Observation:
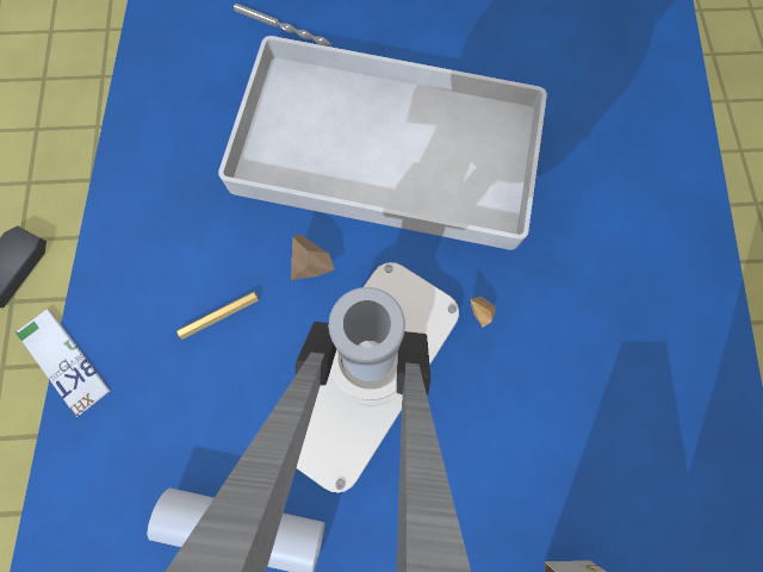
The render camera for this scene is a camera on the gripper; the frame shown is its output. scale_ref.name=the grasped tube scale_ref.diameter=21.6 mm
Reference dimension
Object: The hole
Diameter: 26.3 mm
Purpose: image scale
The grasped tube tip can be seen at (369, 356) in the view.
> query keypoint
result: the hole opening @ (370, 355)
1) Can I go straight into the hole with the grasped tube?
Yes. It's lined up and straight, so slide it straight in.
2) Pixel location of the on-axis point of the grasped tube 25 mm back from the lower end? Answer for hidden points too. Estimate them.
(368, 347)
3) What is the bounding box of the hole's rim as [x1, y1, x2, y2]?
[340, 325, 401, 386]
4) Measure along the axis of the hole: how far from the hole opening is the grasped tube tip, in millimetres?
Unclear when looking along the axis: probably 0 to 5 mm. A look from the side would settle it.
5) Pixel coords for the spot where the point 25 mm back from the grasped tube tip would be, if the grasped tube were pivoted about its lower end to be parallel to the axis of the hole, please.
(368, 348)
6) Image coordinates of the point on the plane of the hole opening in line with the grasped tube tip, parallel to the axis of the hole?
(369, 356)
